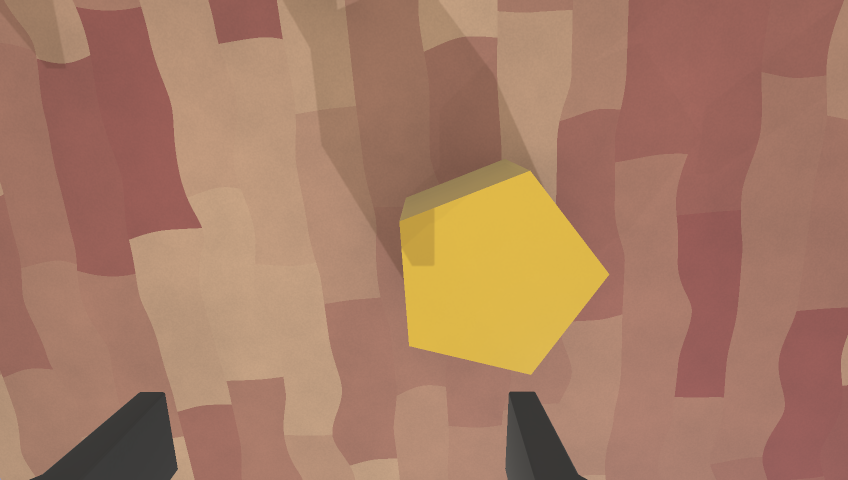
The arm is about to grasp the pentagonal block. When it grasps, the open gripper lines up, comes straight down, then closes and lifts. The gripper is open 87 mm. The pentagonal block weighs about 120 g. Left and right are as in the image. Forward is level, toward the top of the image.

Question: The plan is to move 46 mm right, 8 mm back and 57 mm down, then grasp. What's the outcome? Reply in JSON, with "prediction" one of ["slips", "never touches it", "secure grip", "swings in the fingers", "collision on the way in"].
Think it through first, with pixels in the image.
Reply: Open fingertips: [375, 352] and [601, 352]
Their height above the table: 20 mm
Way in: clear.
The fingers overlap it by 24 mm from their tips.
They meet a corner or a slope.
That's too steep for friction to hold.
Answer: {"prediction": "slips"}

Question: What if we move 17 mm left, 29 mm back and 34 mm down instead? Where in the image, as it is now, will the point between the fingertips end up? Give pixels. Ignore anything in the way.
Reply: [312, 440]

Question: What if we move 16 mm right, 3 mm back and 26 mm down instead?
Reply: [406, 384]
